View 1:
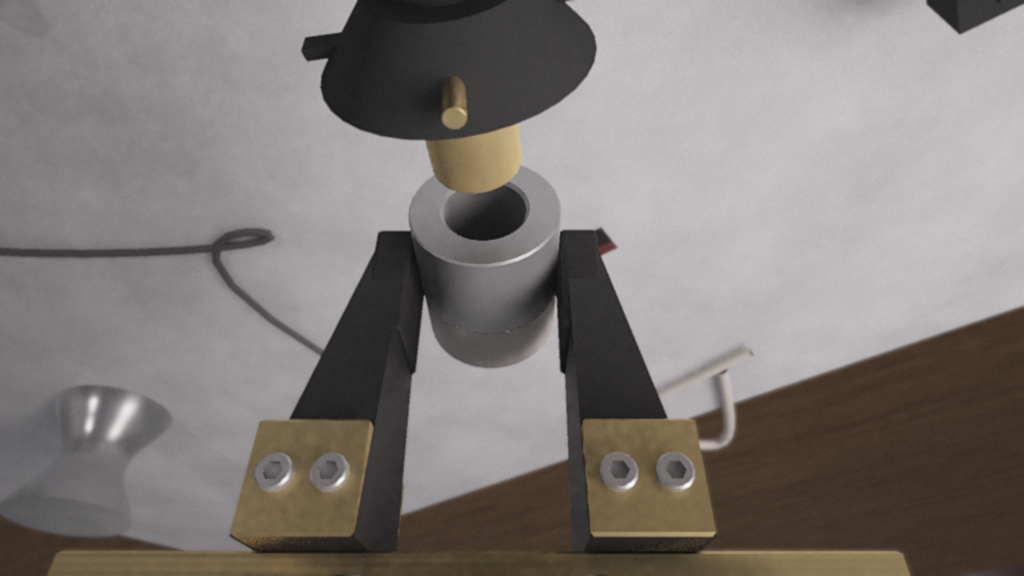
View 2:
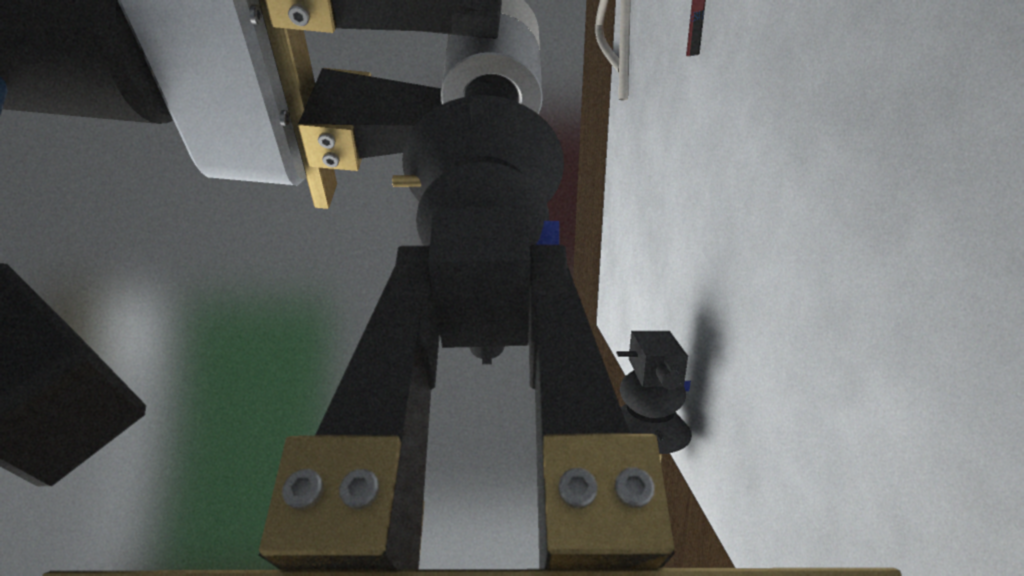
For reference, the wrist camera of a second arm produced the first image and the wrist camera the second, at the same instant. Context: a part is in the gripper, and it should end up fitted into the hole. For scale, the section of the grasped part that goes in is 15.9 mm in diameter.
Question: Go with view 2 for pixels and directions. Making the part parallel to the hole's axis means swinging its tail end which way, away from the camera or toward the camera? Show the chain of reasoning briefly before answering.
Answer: Tip at x=483, y=124
50 mm back along its center line: x=483, y=247
If it were straight, that would be at x=478, y=260
The difference has a component of 12.5 px toward the camera
At about 2.85 px/mm, that's 12.5 / 2.85 = 4.4 mm
Its tail end leans asin(4.4 / 50) = 5° that way, so its tip points away from the camera
Answer: Away

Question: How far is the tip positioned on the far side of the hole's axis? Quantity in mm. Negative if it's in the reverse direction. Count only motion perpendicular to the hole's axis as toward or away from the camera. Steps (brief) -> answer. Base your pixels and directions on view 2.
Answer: View 2: tip at x=483, y=124, hole at x=491, y=99
View 1: tip at x=477, y=165, hole at x=484, y=207
Let g be the gap along the axis, d the offset away from view 2's camera, and s the offset to the right in view 2
s ≈ -2.0 mm
In view 2 it looks 6.7 mm out along the axis: 0.58 g + 0.82 d + 0.01 s = 6.7
In view 1 it looks 7.6 mm out along the axis: 0.73 g - 0.05 d + 0.69 s = 7.6
Solving: g = 12.3 mm, d = -0.5 mm
Answer: -0.5

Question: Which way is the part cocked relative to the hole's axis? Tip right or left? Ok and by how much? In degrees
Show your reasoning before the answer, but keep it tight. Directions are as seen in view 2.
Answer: Tip at x=483, y=124
50 mm back along its center line: x=483, y=247
If it were straight, that would be at x=478, y=260
The difference has a component of 4.4 px right
At about 4.4 px/mm, that's 4.4 / 4.4 = 1.0 mm
Its tail end leans asin(1.0 / 50) = 1° that way, so its tip points left
Answer: 1° left
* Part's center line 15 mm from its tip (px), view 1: x=463, y=89
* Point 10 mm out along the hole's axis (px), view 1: x=481, y=167
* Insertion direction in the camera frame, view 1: [0.02, 0.62, 0.78]
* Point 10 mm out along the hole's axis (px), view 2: x=491, y=121
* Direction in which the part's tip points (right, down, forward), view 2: [-0.03, -0.74, 0.67]
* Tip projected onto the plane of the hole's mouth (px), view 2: x=485, y=98
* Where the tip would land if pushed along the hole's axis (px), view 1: x=481, y=215
